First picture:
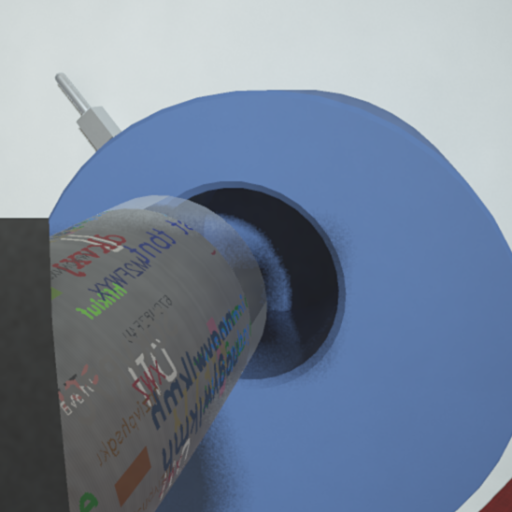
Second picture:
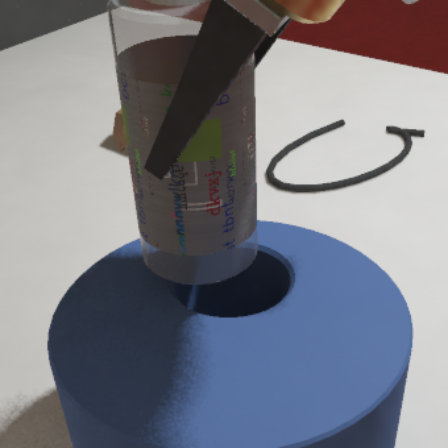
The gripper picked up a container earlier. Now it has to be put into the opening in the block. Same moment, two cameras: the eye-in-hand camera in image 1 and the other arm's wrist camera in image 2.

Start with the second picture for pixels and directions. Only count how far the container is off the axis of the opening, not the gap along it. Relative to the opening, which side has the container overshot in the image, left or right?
Left
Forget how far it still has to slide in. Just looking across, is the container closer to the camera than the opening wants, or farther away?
farther away
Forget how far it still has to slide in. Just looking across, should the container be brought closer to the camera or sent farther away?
closer
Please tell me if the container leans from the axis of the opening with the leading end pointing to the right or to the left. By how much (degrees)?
0°
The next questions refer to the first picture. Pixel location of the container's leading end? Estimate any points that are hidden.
(169, 294)
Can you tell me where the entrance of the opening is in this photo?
(235, 292)
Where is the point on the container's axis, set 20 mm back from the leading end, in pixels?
(134, 326)
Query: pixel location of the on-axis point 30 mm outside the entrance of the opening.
(195, 342)
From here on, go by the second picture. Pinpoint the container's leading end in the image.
(200, 252)
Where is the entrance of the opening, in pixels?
(231, 276)
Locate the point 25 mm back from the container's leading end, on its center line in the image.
(196, 204)
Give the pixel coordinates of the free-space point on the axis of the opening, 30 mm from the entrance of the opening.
(228, 220)
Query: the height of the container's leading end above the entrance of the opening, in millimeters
10
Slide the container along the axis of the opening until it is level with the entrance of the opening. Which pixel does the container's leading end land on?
(202, 271)
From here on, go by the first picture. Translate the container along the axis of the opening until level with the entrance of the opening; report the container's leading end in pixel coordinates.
(184, 280)
